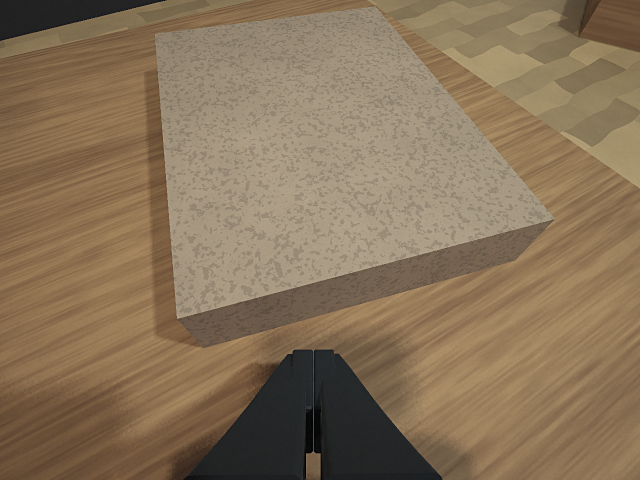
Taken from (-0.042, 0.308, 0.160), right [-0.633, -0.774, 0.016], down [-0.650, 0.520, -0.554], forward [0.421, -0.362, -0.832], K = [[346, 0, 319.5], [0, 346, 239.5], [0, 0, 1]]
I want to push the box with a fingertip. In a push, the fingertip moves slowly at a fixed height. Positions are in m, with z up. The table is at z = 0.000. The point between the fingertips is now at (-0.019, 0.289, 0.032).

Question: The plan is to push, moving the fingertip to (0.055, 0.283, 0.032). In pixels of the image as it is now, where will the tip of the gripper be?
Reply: (222, 229)

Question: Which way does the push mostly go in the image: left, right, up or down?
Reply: up

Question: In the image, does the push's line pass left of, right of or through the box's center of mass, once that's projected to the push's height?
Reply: Left of it

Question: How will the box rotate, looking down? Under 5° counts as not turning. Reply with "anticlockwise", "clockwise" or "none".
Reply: clockwise
